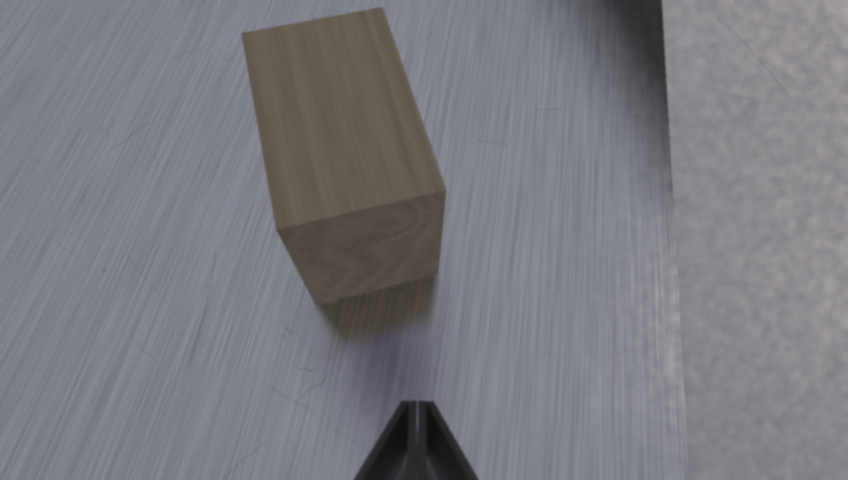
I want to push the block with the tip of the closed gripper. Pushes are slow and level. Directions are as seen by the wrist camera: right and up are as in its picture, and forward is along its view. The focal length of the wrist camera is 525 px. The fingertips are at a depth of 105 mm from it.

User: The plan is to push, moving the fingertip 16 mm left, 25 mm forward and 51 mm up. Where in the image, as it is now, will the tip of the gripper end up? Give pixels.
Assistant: (355, 182)

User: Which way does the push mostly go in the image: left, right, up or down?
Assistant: up

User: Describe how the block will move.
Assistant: It slides along with almost no turn.

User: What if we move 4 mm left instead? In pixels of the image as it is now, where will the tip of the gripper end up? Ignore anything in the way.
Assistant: (399, 426)

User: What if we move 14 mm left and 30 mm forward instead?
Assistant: (365, 383)

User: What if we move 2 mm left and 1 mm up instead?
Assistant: (408, 421)
